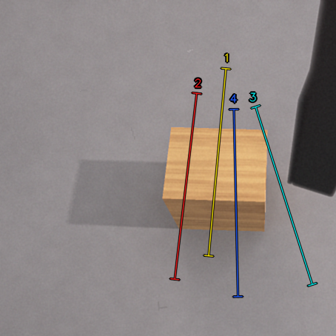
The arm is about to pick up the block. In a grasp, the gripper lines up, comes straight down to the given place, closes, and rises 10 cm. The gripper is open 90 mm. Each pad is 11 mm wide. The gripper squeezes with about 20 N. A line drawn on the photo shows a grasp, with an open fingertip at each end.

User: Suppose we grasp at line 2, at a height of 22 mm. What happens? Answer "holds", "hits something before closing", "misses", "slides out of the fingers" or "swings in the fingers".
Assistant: holds
